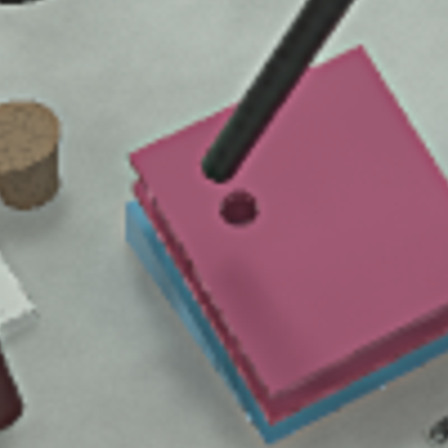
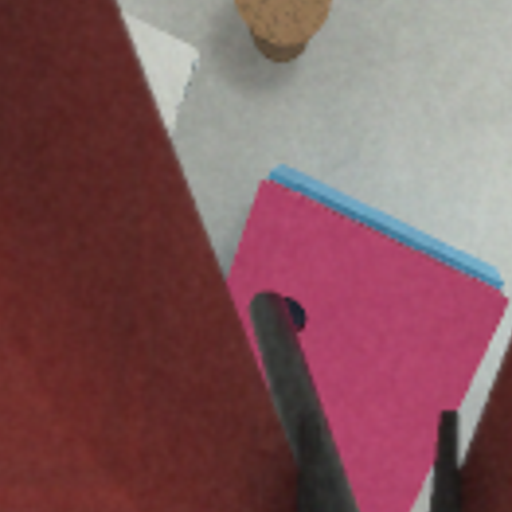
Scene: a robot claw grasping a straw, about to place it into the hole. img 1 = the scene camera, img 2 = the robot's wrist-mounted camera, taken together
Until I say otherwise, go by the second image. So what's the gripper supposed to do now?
Tilt the straw's rear end 11° left and 12° up in the image, pivoting on its leading end. Shift the straw 1.9 mm right and 4.3 mm down in the image. Then guide it straight in.
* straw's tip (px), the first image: [218, 167]
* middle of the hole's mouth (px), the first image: [239, 208]
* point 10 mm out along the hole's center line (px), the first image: [239, 191]
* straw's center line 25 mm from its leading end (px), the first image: [250, 119]
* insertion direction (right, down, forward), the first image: [-0.19, 0.45, 0.87]
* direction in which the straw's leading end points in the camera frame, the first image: [-0.47, 0.44, 0.77]
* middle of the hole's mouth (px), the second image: [286, 318]
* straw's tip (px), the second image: [268, 310]
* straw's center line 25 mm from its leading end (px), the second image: [281, 354]
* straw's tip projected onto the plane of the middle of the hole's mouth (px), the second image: [277, 299]
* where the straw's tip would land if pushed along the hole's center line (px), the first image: [219, 204]
